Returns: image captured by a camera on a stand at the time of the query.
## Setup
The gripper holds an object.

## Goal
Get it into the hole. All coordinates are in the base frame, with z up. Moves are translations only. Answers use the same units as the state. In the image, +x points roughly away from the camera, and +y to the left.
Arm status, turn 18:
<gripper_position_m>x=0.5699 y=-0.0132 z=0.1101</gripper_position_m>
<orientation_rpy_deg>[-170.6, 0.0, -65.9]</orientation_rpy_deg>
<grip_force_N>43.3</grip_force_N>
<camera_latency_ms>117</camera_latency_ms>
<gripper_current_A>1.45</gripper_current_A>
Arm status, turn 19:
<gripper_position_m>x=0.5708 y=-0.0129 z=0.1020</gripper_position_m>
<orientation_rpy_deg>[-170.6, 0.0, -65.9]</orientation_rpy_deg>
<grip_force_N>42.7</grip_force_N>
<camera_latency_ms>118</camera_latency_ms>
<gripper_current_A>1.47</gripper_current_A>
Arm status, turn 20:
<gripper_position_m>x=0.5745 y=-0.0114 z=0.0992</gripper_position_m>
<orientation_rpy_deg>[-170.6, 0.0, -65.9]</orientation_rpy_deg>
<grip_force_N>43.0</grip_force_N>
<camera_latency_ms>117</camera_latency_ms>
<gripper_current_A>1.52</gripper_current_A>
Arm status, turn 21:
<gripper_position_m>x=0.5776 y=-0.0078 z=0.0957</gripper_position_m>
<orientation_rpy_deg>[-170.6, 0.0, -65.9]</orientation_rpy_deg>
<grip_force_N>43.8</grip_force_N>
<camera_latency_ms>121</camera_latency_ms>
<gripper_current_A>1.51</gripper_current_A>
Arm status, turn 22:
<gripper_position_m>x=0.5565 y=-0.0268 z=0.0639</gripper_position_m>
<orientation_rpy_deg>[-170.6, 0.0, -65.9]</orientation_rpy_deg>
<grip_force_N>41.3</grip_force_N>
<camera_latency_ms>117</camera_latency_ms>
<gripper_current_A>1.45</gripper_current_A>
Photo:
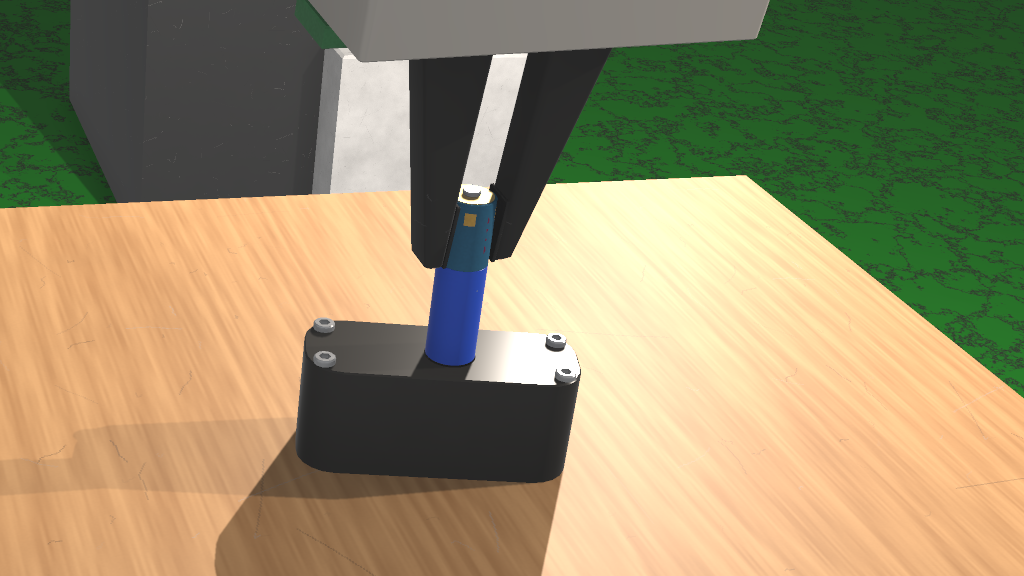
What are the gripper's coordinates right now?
x=0.5565 y=-0.0268 z=0.0639
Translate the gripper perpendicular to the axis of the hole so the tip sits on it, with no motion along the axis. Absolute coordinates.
x=0.5565 y=-0.0268 z=0.0639
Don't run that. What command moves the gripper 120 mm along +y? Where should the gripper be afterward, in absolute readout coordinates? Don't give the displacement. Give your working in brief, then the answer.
Now at x=0.5565 y=-0.0268 z=0.0639
Move by x=0.0000 y=0.1200 z=0.0000
x: 0.5565 + 0.0000 = 0.5565
y: -0.0268 + 0.1200 = 0.0932
z: 0.0639 + 0.0000 = 0.0639
Final answer: x=0.5565 y=0.0932 z=0.0639
